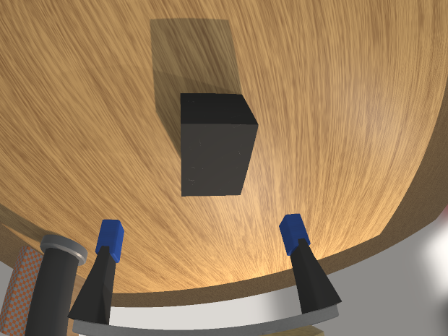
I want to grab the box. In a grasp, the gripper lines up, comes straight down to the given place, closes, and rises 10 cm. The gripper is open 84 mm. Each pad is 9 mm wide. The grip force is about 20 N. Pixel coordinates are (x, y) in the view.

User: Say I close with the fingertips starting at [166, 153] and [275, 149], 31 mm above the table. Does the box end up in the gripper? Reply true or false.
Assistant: true
